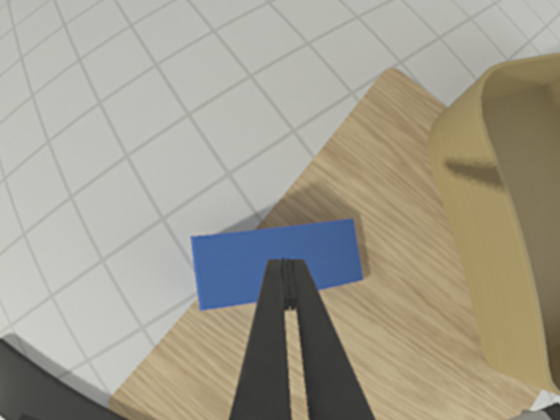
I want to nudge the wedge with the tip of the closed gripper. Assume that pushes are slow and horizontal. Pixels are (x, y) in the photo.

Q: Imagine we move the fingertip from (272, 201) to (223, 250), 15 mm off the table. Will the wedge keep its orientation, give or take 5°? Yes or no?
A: No
